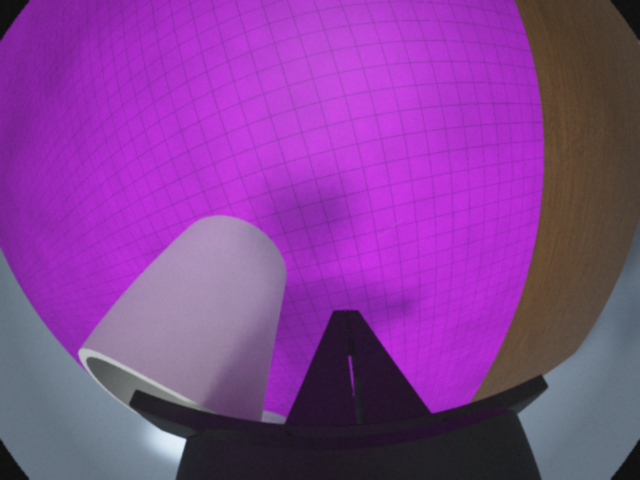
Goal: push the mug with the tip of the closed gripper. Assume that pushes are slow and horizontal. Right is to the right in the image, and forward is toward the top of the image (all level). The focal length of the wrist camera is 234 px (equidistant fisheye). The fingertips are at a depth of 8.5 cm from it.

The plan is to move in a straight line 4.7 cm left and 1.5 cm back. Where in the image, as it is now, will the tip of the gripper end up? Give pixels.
(234, 334)

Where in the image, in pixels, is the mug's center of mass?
(210, 326)

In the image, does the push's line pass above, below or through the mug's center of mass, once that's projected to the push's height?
Through it

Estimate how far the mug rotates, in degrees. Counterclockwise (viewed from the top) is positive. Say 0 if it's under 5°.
0
